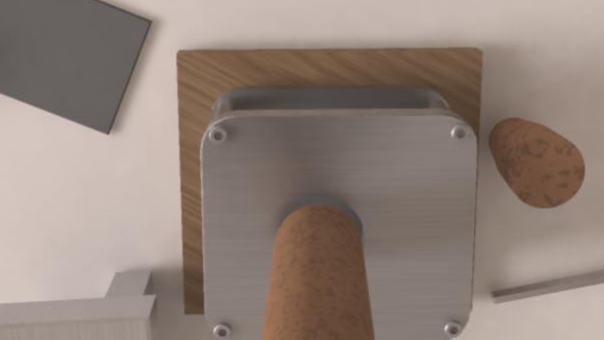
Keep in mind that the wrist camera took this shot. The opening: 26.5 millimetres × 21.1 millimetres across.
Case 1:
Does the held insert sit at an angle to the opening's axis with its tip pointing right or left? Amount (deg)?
3° right
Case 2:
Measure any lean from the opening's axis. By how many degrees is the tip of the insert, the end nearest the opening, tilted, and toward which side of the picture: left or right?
3° to the right
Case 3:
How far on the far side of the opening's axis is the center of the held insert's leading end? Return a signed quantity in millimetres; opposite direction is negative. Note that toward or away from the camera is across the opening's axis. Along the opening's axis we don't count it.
-0.6
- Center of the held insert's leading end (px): (318, 246)
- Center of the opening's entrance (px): (321, 239)
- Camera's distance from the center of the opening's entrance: 23.1 cm
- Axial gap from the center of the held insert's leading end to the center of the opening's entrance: 5.6 mm
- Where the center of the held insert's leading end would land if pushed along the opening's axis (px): (317, 238)
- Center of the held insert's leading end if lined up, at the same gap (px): (322, 247)
